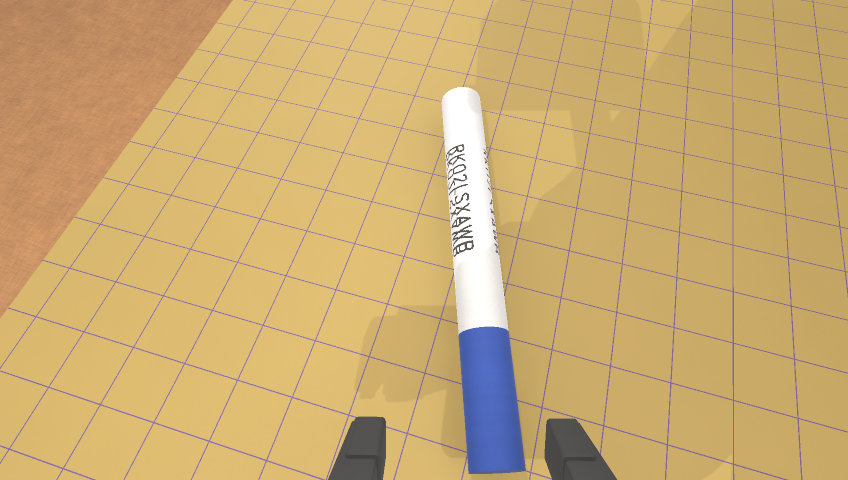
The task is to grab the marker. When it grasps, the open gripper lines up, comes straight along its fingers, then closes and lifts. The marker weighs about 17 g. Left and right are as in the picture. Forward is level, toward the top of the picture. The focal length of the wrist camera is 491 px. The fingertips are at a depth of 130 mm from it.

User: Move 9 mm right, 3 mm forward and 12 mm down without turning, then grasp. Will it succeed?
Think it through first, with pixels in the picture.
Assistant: Open fingertips: [420, 432] and [565, 433]
Their height above the table: 10 mm
Way in: clear.
The fingers overlap it by 11 mm from their tips.
Width at the pads: 15 mm
Once gripped, the pads press on it head-on.
Weight: about 17 g
Center of mass: [475, 252]
The pads can hold that.
Answer: Yes.

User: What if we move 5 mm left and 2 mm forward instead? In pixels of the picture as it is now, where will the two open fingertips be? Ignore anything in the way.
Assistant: [366, 431] and [524, 432]
